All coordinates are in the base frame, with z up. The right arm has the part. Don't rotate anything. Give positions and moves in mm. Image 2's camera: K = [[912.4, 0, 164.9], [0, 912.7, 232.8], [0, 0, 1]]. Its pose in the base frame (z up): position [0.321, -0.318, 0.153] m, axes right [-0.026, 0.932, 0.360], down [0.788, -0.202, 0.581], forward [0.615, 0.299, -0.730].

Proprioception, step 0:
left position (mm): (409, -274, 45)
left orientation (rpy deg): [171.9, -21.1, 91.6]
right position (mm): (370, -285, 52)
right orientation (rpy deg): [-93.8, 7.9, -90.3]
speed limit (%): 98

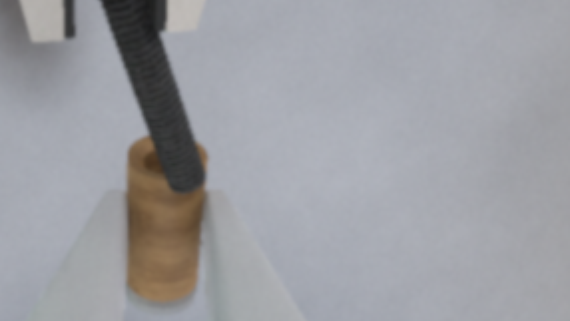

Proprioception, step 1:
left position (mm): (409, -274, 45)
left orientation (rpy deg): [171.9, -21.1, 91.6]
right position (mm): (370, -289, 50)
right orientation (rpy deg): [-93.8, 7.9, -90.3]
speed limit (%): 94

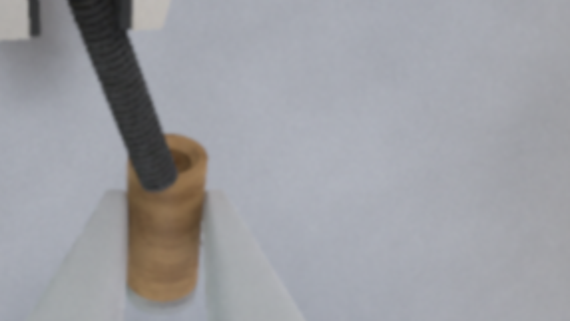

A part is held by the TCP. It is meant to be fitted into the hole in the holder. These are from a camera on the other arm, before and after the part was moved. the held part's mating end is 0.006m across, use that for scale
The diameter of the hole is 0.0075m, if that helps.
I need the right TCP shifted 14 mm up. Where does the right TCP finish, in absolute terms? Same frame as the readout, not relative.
(370, -289, 64)

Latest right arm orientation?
[-93.8, 7.9, -90.3]
